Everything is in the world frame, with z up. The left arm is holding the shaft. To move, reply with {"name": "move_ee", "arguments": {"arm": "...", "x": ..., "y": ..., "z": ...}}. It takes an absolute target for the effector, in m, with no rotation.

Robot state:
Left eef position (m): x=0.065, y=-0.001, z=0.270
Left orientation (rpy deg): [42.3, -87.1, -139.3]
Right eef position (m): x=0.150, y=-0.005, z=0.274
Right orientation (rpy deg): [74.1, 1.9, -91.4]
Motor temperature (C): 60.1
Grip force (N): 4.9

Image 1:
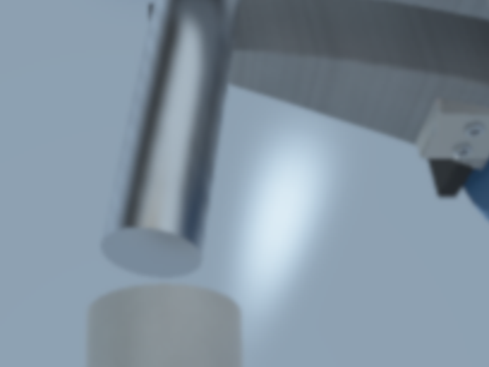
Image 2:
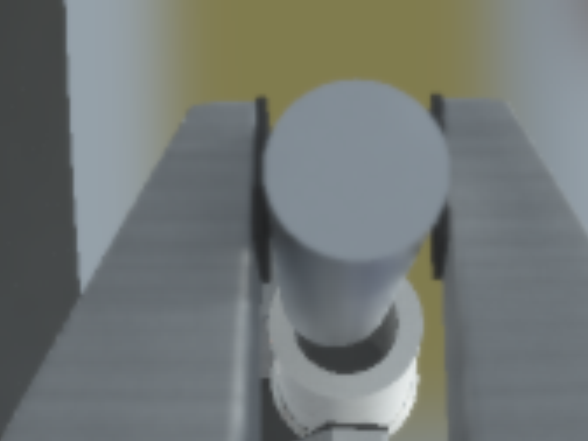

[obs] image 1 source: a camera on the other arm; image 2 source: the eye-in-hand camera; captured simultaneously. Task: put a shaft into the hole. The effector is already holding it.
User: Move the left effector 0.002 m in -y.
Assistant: {"name": "move_ee", "arguments": {"arm": "left", "x": 0.065, "y": -0.003, "z": 0.270}}
